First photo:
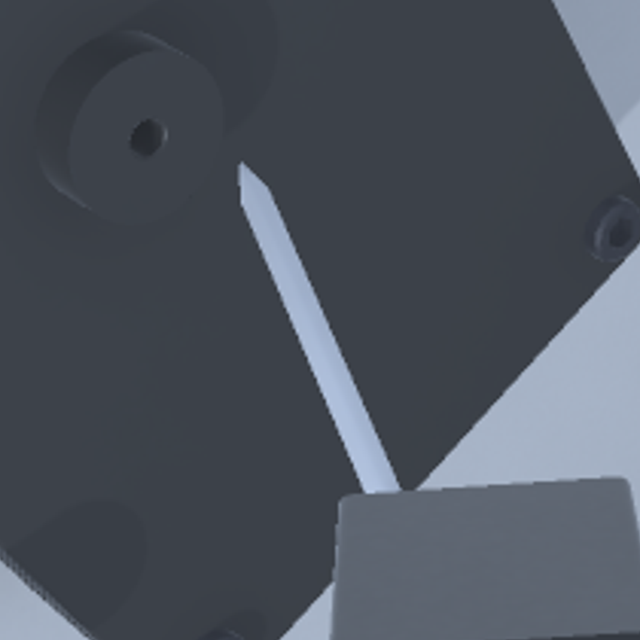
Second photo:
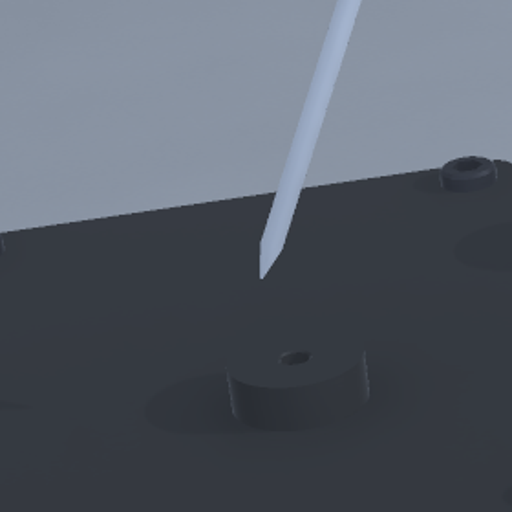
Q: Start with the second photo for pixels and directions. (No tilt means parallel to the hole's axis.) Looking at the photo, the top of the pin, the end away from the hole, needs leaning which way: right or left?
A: left

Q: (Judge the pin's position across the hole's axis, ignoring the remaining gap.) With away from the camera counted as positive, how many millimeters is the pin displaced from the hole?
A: 1 mm

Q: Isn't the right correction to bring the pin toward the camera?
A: Yes

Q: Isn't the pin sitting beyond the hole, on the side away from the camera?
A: Yes

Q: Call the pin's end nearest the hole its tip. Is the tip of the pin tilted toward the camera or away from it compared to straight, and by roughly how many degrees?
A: Toward the camera, 9°

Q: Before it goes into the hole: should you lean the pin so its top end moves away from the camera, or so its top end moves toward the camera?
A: toward

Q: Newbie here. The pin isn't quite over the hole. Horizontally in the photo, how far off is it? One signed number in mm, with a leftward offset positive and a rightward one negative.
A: +2 mm
